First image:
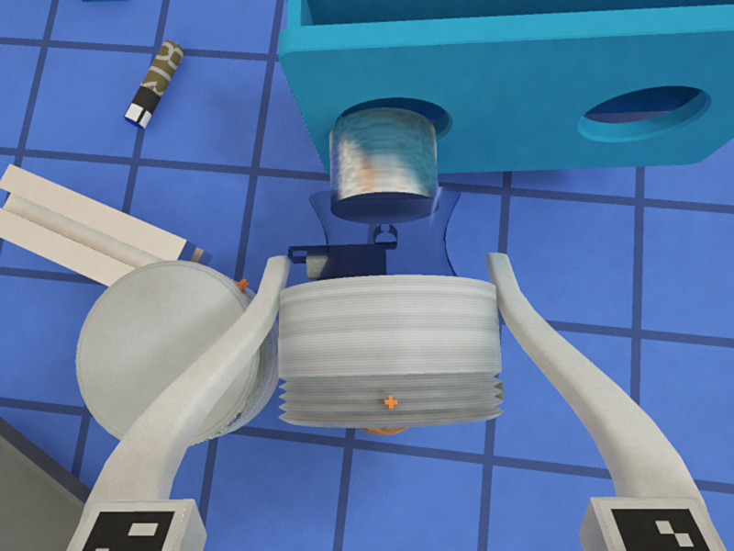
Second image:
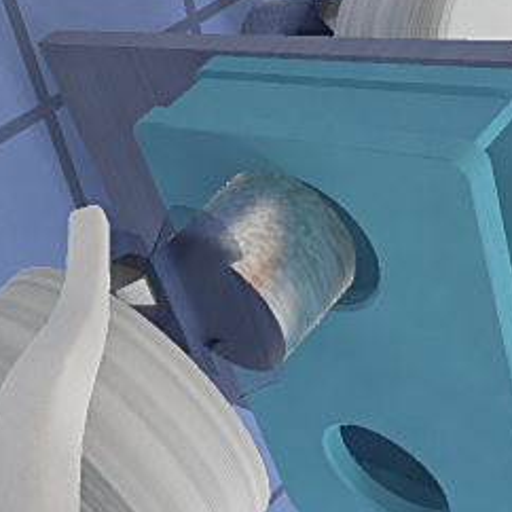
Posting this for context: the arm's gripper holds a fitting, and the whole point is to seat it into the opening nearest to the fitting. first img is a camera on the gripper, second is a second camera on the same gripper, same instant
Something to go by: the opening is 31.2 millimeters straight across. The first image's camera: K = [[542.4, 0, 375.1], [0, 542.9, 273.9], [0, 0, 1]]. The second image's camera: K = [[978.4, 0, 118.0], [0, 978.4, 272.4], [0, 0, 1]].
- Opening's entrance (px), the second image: (305, 245)
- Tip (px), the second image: (290, 231)
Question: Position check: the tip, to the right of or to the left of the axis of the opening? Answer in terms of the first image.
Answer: Left
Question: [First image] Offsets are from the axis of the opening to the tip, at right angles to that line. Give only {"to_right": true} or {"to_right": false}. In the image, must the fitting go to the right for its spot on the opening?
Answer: {"to_right": true}
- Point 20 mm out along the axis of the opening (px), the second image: (242, 311)
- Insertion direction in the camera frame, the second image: [0.66, -0.62, 0.43]
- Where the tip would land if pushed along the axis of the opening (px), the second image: (291, 230)
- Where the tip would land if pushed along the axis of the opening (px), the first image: (382, 130)
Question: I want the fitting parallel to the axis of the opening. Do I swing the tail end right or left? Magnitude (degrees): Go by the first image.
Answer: Left, 1°
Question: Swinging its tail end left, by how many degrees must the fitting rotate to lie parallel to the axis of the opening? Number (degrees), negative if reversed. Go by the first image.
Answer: 1
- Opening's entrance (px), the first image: (393, 126)
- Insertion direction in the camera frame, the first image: [-0.01, -0.98, 0.18]
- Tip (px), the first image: (382, 131)
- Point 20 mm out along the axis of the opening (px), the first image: (395, 194)
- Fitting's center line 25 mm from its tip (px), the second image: (210, 315)
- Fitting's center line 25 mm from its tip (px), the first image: (384, 215)
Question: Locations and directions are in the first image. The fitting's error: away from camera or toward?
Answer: Away from the camera.
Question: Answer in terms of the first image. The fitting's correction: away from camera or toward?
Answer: Toward the camera.
